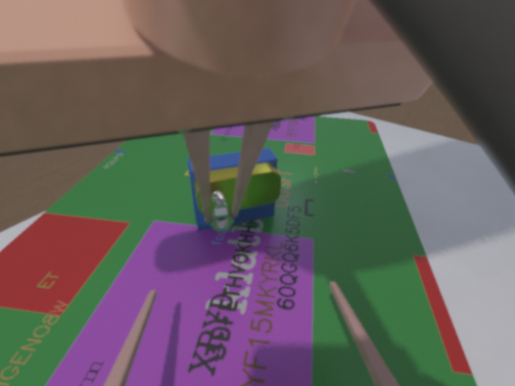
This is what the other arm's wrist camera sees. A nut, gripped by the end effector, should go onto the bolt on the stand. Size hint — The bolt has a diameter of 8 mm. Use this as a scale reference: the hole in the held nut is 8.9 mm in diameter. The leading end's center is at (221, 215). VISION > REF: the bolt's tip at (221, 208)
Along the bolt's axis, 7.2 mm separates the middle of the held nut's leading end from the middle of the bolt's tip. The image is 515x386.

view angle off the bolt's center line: 40°
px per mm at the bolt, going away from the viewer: 1.2
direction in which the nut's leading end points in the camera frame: [-0.21, -0.59, 0.78]
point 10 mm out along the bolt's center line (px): (224, 217)
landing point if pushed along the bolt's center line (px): (218, 208)
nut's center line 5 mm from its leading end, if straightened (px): (222, 220)
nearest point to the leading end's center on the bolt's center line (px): (223, 215)
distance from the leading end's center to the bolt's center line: 1.7 mm
